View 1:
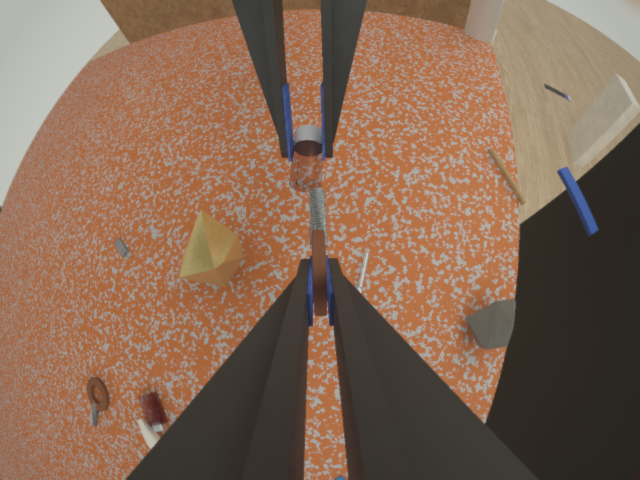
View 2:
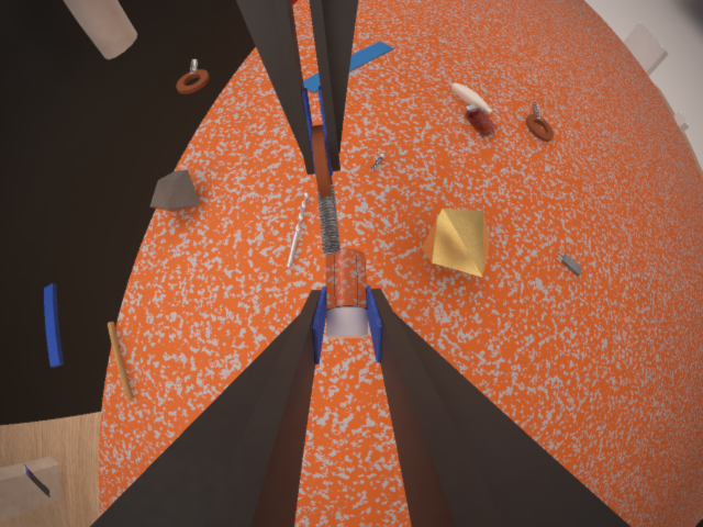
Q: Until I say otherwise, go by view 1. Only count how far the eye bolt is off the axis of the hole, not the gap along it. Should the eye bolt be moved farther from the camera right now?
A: No
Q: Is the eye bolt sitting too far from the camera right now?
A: Yes
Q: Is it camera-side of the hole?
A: No.
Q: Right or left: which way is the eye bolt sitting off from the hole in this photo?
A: right
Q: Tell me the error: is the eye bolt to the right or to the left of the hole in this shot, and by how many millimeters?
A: To the right, 6 millimeters
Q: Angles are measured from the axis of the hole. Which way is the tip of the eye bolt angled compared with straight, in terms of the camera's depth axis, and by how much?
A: Away from the camera, 11°
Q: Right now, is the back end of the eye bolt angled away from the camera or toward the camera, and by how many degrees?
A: Toward the camera, 11 degrees
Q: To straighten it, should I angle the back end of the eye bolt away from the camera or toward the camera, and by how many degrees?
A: Away from the camera, 11 degrees
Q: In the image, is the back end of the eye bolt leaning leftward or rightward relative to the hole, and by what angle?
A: Rightward, 4°
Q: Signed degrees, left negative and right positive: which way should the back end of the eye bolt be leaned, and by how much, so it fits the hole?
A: -4°
